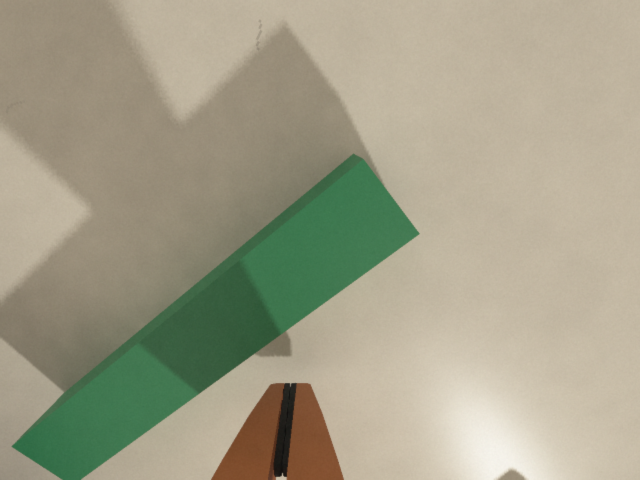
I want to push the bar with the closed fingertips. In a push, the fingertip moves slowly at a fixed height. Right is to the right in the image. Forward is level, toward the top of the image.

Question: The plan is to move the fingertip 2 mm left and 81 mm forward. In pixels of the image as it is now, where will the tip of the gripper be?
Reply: [274, 127]

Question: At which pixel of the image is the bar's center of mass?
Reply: [203, 330]

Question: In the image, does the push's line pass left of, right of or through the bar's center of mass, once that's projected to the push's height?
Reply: Right of it

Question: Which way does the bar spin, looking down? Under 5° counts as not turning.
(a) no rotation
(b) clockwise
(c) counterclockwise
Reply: c
